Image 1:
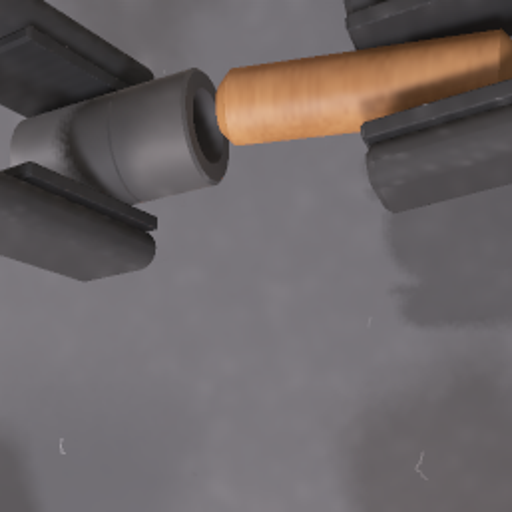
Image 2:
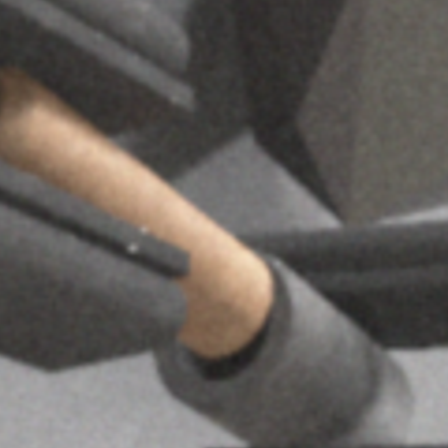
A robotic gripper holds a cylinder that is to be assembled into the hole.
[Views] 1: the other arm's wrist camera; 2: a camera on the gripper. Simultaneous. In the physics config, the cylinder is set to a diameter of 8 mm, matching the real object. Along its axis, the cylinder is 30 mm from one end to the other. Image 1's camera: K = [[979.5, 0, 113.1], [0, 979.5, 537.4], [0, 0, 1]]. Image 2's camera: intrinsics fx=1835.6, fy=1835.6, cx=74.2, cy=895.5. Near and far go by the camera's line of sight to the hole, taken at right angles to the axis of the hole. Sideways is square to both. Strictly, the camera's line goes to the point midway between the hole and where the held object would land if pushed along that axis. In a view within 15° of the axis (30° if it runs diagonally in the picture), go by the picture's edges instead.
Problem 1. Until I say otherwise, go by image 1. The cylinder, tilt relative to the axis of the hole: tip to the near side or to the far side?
near side
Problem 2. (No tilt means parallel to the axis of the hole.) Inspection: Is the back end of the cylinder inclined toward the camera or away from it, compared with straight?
The back end is inclined 4.2° away from the camera.
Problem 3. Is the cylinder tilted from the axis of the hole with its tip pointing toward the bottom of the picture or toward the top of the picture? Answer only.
up
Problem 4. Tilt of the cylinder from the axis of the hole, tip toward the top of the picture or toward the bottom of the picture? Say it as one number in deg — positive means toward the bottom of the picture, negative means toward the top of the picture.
-7.4
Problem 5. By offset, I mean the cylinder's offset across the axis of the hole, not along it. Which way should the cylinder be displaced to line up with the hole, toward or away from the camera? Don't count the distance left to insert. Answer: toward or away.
away
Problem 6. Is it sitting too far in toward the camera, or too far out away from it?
Too far in toward the camera
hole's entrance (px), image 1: (208, 126)
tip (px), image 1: (222, 109)
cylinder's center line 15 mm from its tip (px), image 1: (358, 91)
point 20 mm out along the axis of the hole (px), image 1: (380, 79)
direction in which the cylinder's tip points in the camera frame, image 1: [-0.92, -0.05, 0.39]
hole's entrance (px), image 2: (222, 328)
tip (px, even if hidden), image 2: (236, 313)
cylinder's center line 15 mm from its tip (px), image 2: (118, 224)
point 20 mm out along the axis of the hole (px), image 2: (88, 230)
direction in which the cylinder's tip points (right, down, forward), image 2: [0.62, 0.17, 0.76]
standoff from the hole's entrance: 3 mm
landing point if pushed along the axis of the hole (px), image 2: (255, 327)
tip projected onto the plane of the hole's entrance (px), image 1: (197, 116)
